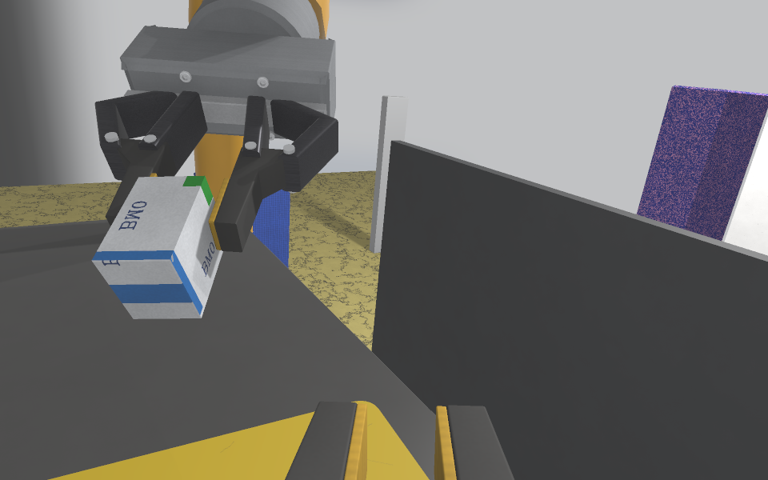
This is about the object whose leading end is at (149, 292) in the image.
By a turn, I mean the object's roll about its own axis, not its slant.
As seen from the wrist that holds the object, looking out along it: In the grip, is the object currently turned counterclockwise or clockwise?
Clockwise
